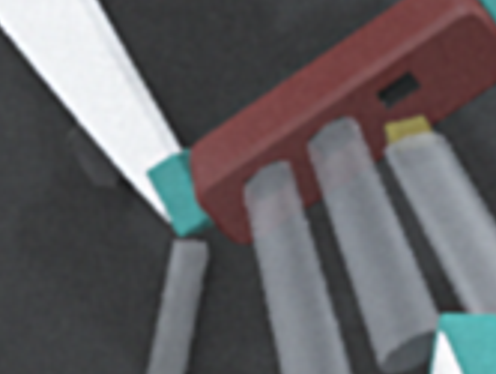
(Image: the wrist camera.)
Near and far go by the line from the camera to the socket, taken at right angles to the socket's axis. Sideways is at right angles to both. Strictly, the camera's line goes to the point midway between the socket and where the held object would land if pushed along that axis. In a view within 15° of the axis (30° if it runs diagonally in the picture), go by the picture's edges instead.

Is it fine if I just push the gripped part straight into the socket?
Not yet. Swing the gripped part's back end 8 degrees towards the camera, pivoting on its tip. Twist it 26 degrees counterclockwise, as seen from its back end. Shift the gripped part 2.3 mm right and 0.9 mm towards the camera. Then guide it straight in.
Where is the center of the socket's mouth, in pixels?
(398, 90)
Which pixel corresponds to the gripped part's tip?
(404, 128)
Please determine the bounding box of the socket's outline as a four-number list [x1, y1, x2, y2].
[373, 69, 422, 110]
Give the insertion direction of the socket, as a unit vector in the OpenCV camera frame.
[0.00, -0.36, 0.93]
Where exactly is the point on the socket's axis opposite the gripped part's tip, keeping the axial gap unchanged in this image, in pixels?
(413, 119)
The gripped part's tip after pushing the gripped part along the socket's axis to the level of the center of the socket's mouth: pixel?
(389, 98)
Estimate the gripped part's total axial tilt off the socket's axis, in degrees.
8 degrees
